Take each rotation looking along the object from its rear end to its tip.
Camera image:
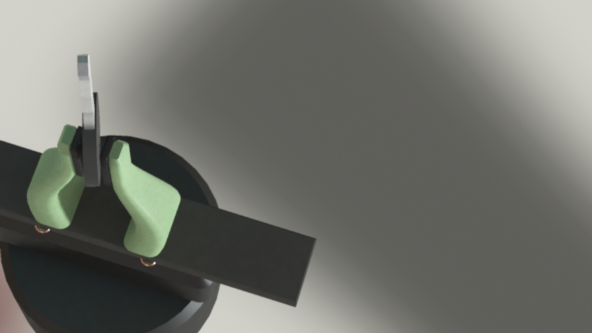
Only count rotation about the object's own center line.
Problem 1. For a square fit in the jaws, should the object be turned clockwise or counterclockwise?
Counterclockwise

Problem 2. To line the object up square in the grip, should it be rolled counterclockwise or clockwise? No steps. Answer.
Counterclockwise
